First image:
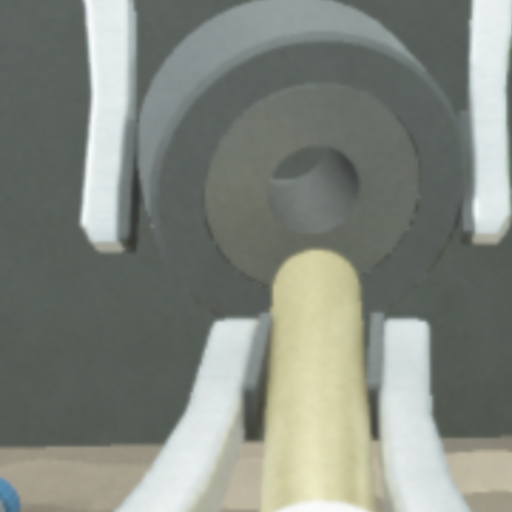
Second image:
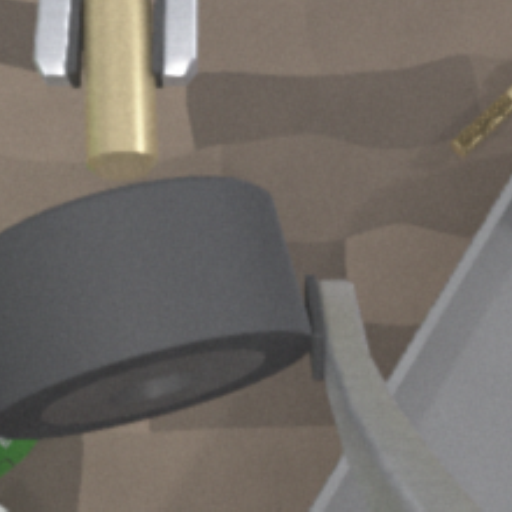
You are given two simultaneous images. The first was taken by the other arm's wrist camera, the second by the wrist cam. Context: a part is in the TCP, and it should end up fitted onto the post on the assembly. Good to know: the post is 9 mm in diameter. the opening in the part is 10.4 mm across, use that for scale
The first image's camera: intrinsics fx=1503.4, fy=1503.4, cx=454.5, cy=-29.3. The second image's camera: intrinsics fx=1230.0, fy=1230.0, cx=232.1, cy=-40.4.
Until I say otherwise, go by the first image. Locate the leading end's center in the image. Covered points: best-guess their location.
(314, 190)
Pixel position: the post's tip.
(316, 286)
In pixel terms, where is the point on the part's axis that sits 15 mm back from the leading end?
(290, 145)
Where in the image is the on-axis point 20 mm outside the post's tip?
(315, 215)
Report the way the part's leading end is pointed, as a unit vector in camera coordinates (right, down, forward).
[0.28, 0.22, -0.93]
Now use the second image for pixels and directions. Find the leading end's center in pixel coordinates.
(120, 238)
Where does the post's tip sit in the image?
(122, 171)
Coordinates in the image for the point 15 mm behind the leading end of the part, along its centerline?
(150, 368)
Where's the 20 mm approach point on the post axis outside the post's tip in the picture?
(127, 336)
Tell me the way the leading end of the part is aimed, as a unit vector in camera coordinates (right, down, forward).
[-0.26, -0.84, 0.47]
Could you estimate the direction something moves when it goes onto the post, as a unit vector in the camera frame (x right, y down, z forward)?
[-0.07, -0.88, 0.47]
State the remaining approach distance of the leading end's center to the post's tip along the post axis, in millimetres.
10 mm
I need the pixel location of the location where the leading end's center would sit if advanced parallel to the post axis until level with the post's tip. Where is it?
(118, 152)
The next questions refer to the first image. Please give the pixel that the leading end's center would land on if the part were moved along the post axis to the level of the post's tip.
(314, 225)
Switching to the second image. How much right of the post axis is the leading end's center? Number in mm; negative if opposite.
0
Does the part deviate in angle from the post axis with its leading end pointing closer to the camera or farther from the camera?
farther
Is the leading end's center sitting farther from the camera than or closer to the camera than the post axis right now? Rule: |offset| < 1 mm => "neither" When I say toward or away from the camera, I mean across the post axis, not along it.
closer
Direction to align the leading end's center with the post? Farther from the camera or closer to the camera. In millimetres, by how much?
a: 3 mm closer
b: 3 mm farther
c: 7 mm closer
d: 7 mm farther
d
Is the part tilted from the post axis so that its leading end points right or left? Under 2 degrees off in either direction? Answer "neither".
left
